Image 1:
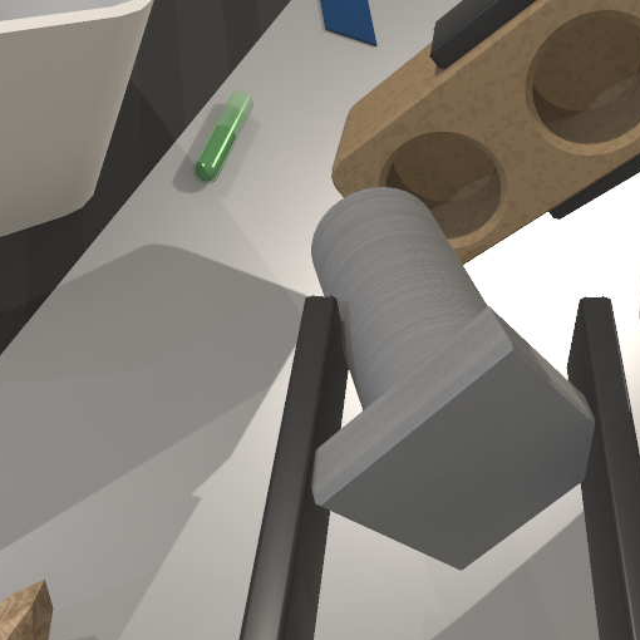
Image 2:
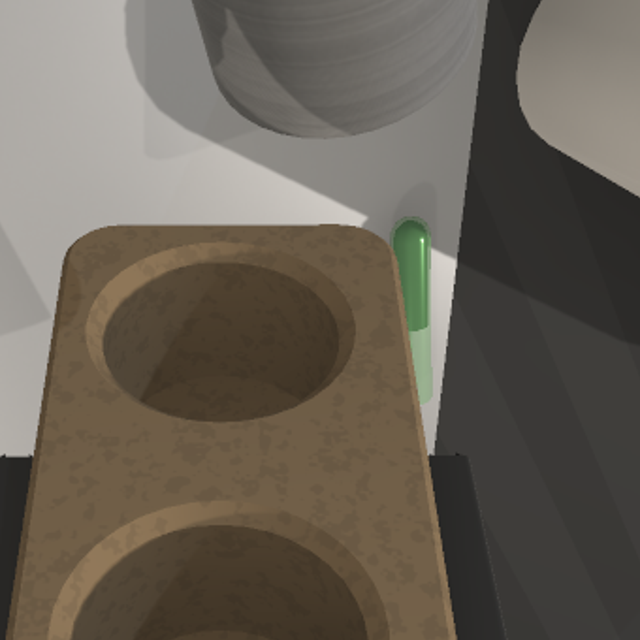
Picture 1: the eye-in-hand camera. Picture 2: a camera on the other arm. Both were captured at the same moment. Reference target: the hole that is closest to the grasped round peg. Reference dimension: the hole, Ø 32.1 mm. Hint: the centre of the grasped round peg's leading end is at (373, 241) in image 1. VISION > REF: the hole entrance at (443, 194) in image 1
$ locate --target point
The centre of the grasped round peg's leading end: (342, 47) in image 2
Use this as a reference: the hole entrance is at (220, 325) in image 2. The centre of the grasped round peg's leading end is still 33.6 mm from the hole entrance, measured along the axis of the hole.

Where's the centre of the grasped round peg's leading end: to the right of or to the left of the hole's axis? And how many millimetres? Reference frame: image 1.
left, 16 mm
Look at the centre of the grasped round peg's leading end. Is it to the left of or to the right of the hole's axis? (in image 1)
left
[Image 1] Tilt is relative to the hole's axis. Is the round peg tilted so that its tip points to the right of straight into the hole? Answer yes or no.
no
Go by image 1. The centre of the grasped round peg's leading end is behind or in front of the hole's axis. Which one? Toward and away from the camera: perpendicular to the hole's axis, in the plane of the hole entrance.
in front
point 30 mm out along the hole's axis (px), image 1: (441, 254)
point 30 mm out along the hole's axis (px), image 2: (218, 119)
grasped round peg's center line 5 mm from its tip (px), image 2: (337, 12)
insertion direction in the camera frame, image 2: [0.00, 0.63, 0.78]
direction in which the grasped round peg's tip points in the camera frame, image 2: [0.21, 0.39, 0.90]
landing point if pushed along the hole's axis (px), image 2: (323, 281)
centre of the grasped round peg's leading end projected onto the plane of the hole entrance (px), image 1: (384, 174)
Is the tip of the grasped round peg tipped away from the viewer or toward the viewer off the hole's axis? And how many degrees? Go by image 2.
away, 16 degrees
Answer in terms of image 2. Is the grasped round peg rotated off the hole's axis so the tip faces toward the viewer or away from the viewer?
away
